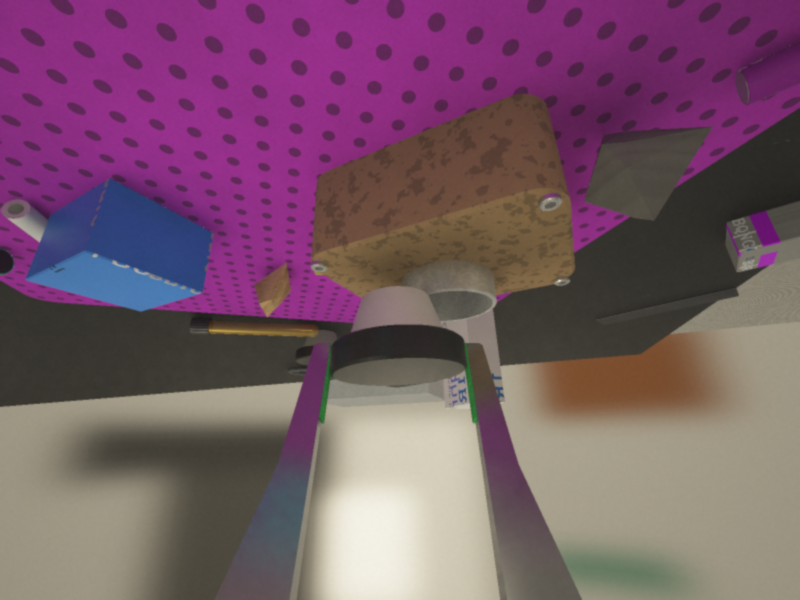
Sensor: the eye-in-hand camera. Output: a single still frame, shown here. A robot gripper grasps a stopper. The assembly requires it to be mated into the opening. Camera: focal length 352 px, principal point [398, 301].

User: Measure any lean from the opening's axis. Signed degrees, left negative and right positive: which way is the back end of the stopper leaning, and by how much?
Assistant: +2°
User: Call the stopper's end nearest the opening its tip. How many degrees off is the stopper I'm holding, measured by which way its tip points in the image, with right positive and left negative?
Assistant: -2°
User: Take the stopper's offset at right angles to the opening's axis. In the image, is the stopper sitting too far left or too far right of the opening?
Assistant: Left
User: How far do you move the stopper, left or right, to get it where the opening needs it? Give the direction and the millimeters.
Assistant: 20.8 mm right
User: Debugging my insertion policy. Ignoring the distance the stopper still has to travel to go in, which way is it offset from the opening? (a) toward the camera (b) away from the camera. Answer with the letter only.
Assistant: a
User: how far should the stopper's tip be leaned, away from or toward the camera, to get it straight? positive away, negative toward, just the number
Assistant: -2°
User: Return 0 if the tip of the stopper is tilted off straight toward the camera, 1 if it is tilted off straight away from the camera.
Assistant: 1
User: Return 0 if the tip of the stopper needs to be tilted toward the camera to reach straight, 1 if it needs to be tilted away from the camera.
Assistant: 0
